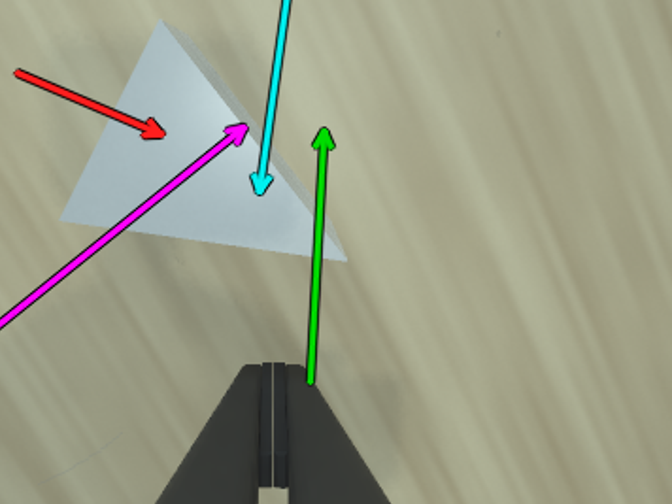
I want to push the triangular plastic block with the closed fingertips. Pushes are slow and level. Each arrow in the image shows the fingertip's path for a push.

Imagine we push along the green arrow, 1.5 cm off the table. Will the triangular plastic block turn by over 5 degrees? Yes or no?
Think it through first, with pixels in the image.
The push goes from [310, 382] to [324, 131].
In the image, it goes mostly up.
The center of mass is at [201, 159].
The push's line passes right of the center of mass.
Pushing up, right of the center of mass, turns it counterclockwise.
Answer: Yes
